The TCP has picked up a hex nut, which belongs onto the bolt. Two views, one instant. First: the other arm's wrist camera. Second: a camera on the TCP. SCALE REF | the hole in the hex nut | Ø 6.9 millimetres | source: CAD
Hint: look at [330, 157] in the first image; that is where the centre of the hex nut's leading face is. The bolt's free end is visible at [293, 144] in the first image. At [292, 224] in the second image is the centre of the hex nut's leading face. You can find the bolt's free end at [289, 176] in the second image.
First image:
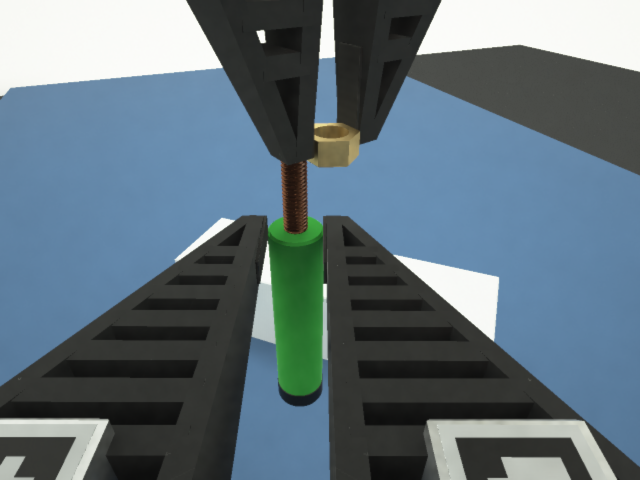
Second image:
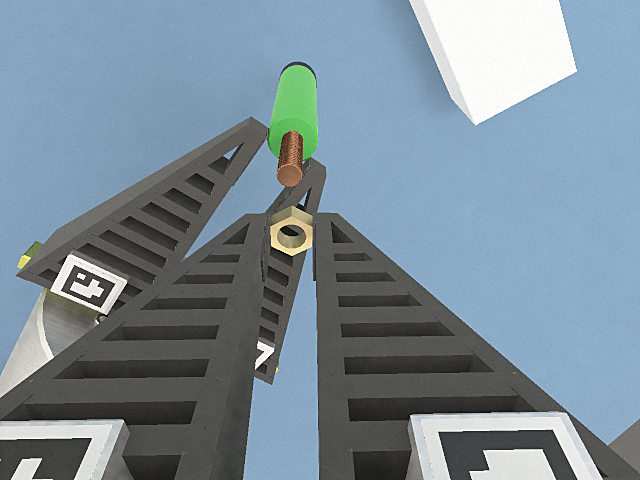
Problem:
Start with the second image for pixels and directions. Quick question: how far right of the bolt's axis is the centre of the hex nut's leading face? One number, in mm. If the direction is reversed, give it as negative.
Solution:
1.6

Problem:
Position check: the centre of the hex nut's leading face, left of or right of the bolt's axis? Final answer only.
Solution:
Right

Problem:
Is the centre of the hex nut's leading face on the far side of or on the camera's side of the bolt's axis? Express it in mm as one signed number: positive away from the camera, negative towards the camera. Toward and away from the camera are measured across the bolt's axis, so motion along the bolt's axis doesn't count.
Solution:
12.4

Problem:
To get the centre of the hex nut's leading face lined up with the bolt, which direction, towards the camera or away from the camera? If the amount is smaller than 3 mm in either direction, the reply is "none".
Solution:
Towards

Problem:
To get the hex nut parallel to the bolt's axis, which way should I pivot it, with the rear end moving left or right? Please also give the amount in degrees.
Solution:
0°
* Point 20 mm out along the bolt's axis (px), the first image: [290, 41]
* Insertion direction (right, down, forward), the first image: [-0.01, 0.83, 0.56]
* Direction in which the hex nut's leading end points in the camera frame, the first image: [-0.01, 0.83, 0.56]
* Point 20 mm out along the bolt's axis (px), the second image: [285, 223]
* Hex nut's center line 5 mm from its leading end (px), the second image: [291, 236]
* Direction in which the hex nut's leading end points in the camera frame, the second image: [-0.02, -0.57, 0.82]
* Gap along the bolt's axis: 1.2 mm
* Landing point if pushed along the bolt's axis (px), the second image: [292, 222]
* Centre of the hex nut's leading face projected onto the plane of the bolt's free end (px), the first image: [330, 163]
